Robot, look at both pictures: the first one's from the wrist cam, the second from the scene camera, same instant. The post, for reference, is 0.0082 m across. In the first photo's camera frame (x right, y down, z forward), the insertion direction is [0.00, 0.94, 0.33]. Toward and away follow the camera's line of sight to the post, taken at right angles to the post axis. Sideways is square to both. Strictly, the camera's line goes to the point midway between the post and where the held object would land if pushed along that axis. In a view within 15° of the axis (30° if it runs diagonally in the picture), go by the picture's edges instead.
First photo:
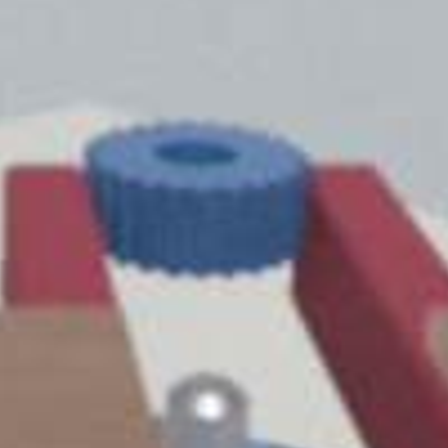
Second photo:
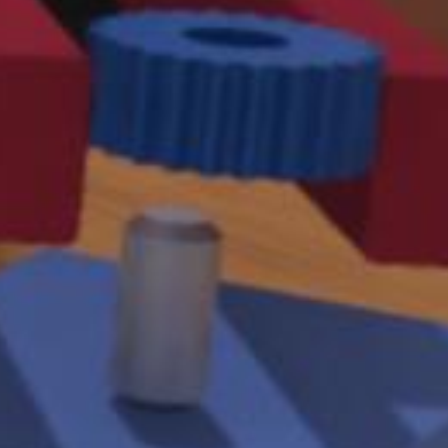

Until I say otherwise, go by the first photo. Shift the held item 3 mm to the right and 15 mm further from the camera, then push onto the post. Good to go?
No. That move goes the wrong way. Move the held item 3 mm to the right and 15 mm nearer to the camera. Then slide it straight on.
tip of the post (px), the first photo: (208, 384)
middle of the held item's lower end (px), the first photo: (190, 238)
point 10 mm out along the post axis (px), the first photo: (213, 289)
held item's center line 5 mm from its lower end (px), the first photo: (193, 192)
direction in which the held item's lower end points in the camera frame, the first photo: [0.00, 0.94, 0.33]
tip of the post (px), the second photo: (175, 215)
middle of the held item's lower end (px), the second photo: (223, 148)
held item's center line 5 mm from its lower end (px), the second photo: (229, 88)
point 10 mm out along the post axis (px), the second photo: (186, 102)
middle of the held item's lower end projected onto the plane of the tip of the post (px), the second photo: (211, 260)
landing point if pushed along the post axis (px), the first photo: (186, 322)
